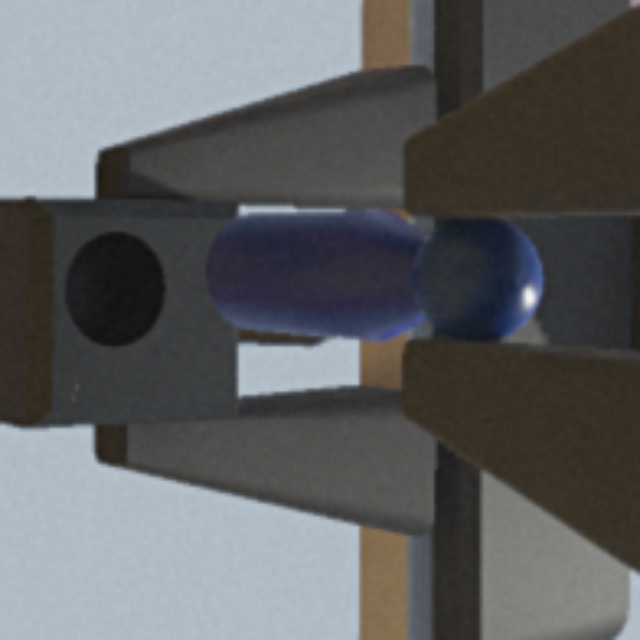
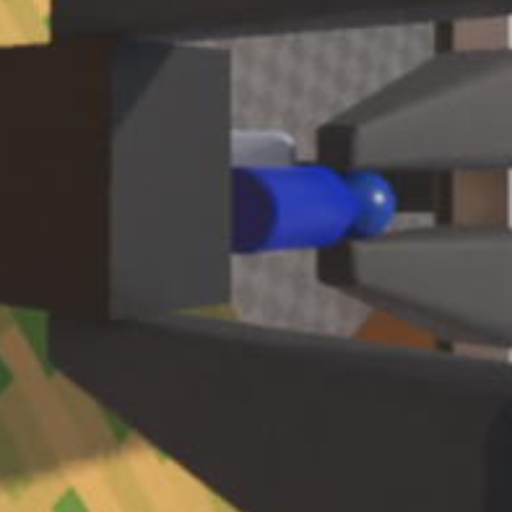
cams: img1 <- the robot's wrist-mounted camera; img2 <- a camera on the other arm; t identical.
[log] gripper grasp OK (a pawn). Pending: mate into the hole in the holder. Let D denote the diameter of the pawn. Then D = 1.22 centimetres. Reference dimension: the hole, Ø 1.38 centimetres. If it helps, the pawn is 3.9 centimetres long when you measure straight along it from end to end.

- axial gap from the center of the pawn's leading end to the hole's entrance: 28.8 mm
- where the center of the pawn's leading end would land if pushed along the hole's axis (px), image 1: [117, 266]
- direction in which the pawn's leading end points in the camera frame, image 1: [-0.54, 0.01, 0.84]
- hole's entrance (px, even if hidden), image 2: [102, 194]
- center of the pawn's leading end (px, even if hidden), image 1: [252, 271]
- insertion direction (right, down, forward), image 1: [-0.54, 0.01, 0.84]
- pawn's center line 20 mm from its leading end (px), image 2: [311, 206]
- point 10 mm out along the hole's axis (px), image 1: [159, 292]
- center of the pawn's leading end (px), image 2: [236, 210]
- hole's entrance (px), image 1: [116, 289]
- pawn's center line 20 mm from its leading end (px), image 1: [375, 275]
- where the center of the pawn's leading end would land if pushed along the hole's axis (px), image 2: [103, 217]
